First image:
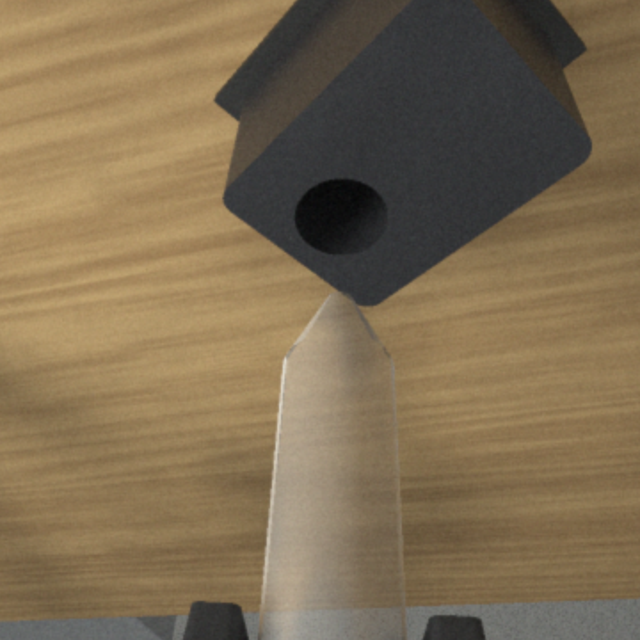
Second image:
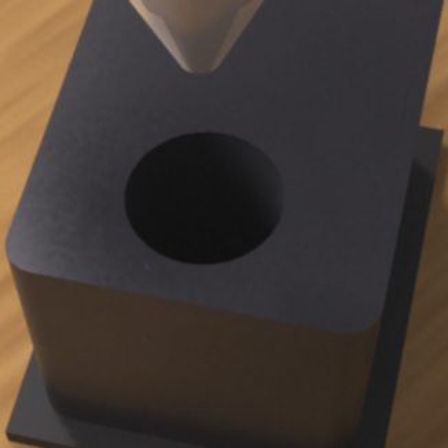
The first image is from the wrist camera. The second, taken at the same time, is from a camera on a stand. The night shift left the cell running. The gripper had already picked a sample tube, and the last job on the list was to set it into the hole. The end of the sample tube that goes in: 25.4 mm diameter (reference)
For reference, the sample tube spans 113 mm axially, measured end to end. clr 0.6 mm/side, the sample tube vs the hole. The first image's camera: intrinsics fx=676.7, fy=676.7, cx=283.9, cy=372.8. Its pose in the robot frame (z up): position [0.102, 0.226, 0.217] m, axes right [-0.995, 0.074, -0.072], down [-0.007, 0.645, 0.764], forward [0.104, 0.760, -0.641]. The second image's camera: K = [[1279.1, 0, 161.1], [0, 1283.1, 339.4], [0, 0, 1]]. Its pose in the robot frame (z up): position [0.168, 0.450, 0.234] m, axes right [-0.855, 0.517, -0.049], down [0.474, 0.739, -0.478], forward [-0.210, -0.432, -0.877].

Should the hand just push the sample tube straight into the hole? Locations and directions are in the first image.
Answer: Yes. It's lined up and straight, so push it straight in.
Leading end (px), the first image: (339, 300)
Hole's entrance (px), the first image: (341, 218)
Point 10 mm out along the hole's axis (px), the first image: (340, 241)
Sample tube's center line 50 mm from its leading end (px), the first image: (335, 471)
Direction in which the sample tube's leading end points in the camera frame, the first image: [0.07, -0.76, 0.64]
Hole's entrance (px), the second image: (204, 196)
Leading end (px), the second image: (200, 56)
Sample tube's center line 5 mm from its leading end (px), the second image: (199, 31)
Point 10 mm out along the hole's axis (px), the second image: (203, 159)
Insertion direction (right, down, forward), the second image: [0.05, 0.48, 0.88]
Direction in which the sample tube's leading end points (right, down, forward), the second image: [0.05, 0.48, 0.88]
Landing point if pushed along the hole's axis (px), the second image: (204, 193)
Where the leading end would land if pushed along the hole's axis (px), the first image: (342, 217)
